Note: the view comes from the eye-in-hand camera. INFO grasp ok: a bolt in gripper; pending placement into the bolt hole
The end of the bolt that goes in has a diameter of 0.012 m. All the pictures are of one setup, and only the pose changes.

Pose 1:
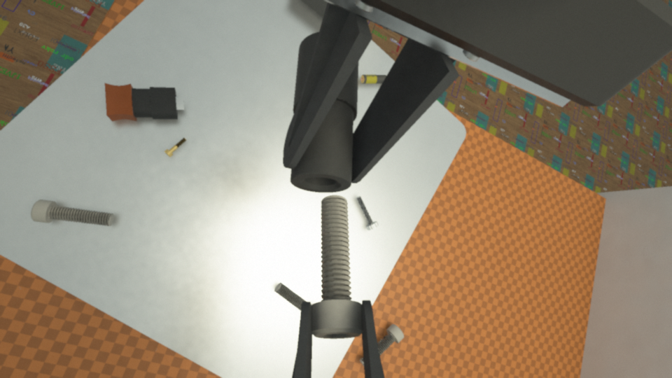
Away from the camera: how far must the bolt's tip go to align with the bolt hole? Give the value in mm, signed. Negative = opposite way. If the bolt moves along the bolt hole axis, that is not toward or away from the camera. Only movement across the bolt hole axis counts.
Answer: -13.4
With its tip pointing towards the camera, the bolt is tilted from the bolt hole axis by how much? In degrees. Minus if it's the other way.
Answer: -14
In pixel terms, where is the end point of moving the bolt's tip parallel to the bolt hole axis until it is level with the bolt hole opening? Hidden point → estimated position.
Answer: (334, 194)
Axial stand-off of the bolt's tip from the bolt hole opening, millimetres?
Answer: 3.0 mm

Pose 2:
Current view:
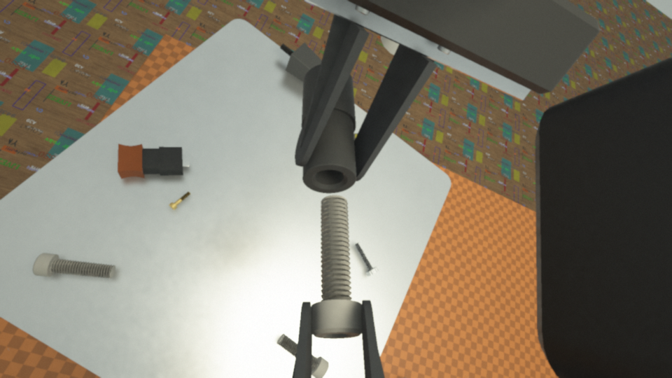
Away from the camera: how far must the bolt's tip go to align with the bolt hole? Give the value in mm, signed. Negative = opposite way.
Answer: 0.0
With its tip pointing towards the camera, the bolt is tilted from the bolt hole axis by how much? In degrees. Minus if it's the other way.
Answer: 0
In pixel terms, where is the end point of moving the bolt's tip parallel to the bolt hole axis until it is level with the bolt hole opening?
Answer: (333, 180)
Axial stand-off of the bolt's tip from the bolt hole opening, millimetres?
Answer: 11.1 mm

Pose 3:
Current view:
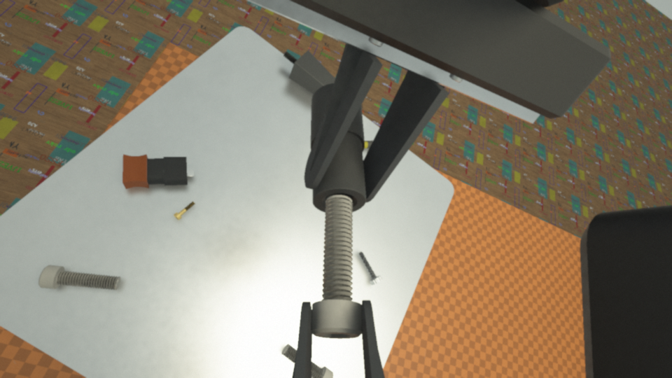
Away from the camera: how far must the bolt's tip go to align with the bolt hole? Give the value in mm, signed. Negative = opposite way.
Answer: 5.6
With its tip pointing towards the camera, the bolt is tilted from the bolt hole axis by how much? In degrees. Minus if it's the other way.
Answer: 0
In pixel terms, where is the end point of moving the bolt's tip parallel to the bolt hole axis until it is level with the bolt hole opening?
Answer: (338, 196)
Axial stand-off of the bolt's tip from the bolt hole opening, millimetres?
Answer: 2.5 mm

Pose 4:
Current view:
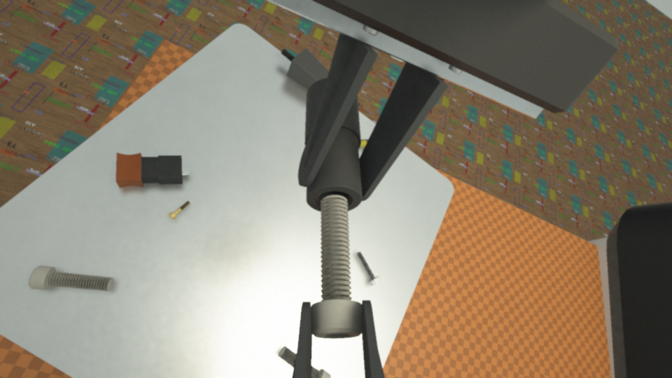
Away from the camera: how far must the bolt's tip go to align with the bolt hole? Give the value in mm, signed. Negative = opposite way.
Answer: 0.0
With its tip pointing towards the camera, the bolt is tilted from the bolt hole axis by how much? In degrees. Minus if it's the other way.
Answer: 0
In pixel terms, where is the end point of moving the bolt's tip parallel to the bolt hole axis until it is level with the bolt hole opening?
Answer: (334, 200)
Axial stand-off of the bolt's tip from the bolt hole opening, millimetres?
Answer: 0.1 mm
